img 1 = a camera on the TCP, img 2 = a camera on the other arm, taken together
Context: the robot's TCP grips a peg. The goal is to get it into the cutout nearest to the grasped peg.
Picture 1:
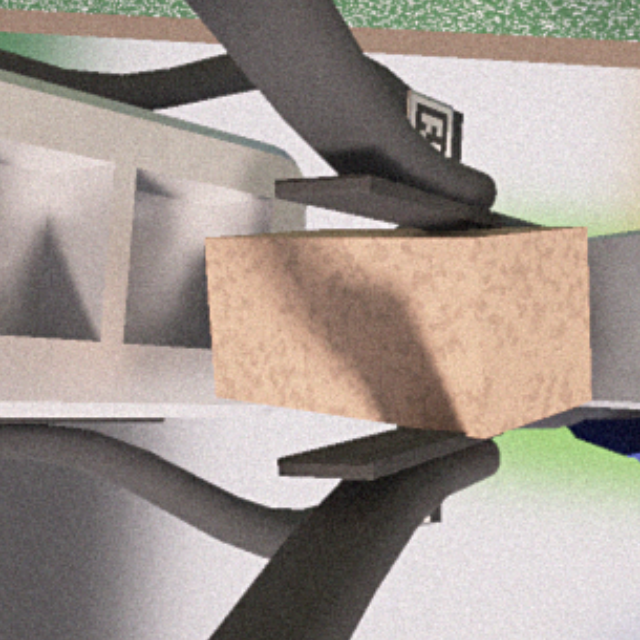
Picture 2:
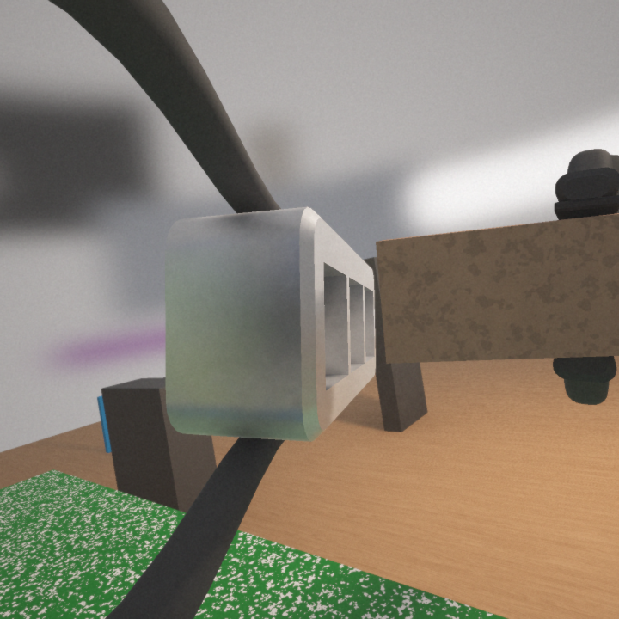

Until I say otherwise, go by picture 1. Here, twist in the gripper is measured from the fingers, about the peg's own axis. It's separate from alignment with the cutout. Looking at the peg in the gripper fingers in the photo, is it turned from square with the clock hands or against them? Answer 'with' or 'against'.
against
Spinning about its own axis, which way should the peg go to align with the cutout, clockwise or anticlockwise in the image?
It should go clockwise.
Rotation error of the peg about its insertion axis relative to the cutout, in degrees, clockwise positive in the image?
-11.7
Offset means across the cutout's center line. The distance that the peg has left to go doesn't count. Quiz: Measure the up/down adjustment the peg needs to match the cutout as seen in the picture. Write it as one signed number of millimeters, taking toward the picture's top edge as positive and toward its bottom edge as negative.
+7.1 mm
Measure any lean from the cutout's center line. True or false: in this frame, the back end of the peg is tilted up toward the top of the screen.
False
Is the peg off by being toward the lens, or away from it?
Away from the lens, 4.0 mm.
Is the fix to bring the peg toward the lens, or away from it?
Toward the lens, 4.0 mm.
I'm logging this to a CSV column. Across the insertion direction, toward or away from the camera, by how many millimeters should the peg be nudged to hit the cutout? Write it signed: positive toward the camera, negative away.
4.0
